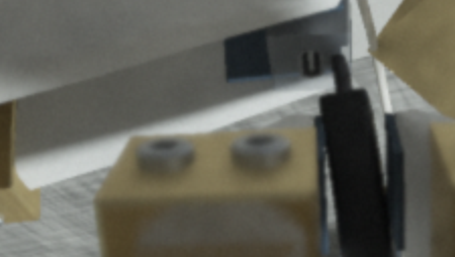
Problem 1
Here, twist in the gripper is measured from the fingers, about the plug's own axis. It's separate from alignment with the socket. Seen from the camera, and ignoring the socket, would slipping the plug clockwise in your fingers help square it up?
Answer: Yes

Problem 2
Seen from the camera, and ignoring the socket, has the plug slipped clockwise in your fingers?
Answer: No

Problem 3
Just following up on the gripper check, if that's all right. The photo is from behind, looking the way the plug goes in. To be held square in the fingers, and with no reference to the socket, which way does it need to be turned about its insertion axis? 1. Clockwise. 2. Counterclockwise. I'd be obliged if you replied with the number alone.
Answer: 1

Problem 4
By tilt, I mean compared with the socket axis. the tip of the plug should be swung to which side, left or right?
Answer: right

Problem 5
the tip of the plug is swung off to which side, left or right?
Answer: left

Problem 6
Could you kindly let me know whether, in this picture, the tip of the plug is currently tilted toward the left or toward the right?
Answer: The tip is tilted toward the left.

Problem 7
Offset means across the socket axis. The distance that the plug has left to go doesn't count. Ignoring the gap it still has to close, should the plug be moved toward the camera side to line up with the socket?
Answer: No

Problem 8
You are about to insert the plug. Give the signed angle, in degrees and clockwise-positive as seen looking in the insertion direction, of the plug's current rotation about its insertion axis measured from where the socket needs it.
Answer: -7.1°

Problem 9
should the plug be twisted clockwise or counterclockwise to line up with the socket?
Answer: clockwise

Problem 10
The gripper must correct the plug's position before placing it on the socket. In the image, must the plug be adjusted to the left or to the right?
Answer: To the left

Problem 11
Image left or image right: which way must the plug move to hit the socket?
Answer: Image left

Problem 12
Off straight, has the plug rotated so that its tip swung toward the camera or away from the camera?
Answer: Toward the camera
